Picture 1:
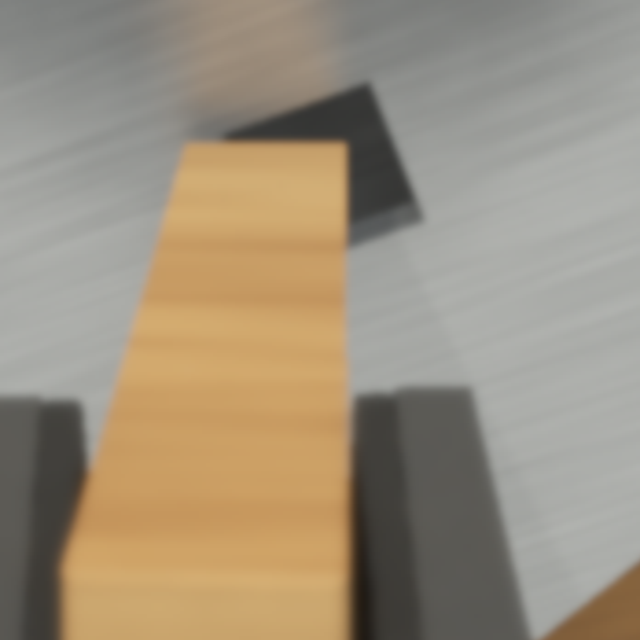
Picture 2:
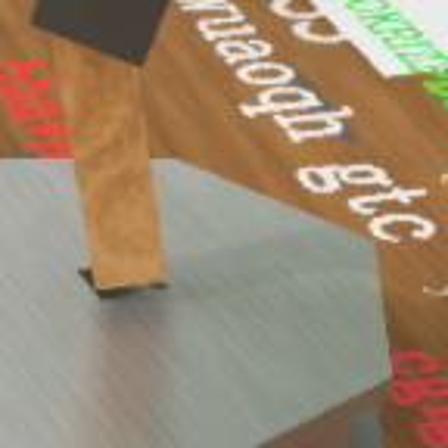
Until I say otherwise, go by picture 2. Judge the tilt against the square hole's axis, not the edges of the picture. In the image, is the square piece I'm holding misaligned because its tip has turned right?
Yes
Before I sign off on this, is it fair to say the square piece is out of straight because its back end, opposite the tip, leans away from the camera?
No
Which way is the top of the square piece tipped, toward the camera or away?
toward
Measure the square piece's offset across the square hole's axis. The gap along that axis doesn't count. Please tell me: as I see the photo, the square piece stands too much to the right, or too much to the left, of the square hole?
Too much to the right
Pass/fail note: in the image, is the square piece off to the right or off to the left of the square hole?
Off to the right
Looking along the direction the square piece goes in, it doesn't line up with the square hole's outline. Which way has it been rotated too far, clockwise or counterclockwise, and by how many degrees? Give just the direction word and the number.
clockwise 21
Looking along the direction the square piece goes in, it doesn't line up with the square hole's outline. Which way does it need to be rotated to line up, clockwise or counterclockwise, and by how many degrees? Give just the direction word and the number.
counterclockwise 21
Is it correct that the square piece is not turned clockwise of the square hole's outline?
No
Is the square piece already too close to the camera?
Yes
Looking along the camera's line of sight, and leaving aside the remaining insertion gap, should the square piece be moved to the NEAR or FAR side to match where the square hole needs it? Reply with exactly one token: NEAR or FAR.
FAR
